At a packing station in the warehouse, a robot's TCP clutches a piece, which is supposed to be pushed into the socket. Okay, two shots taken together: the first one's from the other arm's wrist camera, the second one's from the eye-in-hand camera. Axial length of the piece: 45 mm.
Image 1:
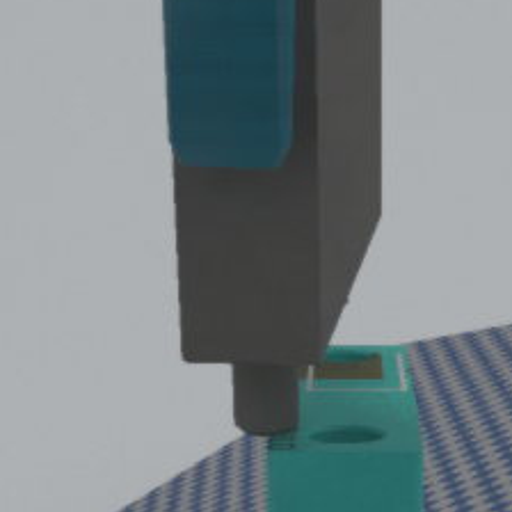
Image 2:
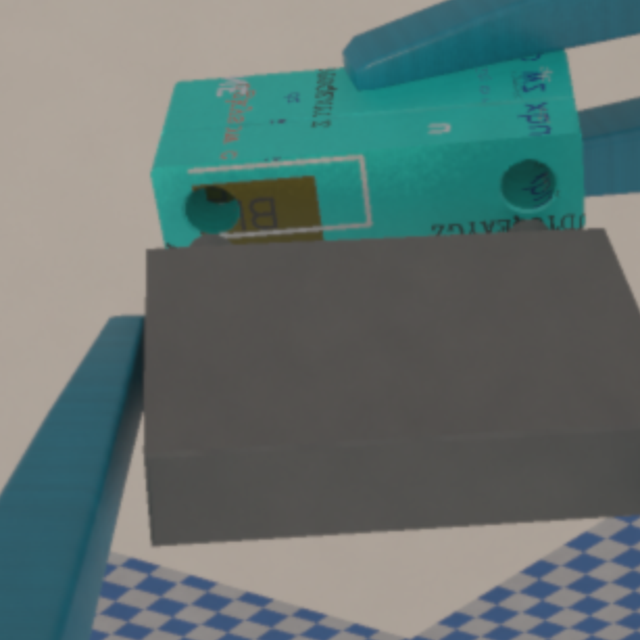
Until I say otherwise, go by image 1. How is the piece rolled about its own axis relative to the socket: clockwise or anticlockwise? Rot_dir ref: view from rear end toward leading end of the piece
clockwise
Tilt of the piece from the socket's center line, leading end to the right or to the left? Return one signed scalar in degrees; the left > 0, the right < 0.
-1
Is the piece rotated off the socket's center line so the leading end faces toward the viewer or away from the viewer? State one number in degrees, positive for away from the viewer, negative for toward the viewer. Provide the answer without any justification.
+7
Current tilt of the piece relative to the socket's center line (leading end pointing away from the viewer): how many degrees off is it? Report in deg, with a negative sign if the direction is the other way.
+7
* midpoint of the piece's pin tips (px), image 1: (296, 361)
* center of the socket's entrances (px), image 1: (345, 390)
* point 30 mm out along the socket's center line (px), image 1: (345, 61)
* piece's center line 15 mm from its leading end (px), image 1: (293, 202)
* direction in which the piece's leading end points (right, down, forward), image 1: [0.01, 0.93, 0.38]
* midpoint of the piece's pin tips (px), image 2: (370, 244)
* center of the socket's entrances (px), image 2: (369, 199)
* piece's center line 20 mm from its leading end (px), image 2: (389, 339)
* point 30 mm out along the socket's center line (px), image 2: (362, 343)
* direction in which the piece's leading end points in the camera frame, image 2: [-0.12, -0.55, 0.83]
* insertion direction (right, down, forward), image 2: [0.01, -0.55, 0.83]
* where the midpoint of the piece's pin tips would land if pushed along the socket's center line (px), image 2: (371, 232)
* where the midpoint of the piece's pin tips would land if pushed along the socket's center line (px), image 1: (297, 390)
